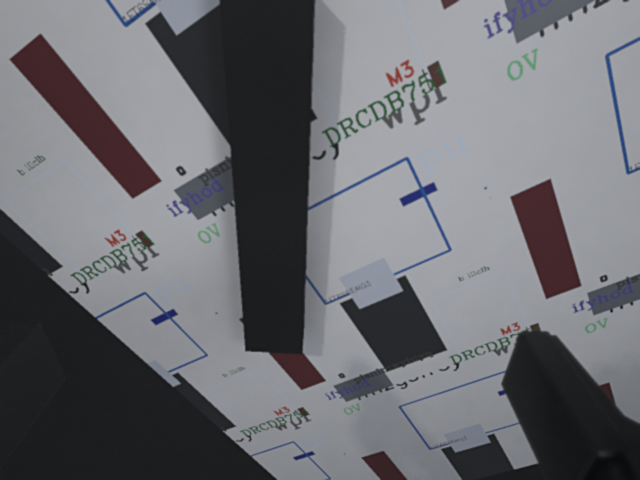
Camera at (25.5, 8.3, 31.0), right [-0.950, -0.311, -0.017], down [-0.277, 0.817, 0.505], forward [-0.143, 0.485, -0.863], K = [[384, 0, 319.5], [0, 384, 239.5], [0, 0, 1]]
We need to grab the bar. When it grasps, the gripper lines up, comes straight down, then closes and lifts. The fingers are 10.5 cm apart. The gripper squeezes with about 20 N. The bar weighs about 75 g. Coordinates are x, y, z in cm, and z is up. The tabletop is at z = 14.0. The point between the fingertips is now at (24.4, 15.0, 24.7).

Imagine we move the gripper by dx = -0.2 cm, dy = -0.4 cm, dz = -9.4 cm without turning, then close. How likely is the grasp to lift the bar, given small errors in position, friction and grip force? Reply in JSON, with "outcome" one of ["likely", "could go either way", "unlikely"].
{"outcome": "could go either way"}

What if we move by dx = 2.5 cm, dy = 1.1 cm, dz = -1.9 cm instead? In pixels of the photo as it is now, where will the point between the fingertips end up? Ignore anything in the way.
(189, 309)

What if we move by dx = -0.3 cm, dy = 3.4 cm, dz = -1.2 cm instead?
(266, 403)

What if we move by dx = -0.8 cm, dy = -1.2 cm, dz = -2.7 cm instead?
(330, 260)

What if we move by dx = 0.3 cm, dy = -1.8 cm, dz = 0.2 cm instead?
(289, 300)

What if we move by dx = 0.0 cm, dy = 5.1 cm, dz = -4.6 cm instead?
(259, 353)

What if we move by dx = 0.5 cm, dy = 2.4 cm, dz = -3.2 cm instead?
(257, 325)

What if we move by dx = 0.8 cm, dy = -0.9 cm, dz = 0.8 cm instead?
(248, 344)

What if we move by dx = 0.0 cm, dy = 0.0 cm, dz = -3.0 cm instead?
(289, 277)
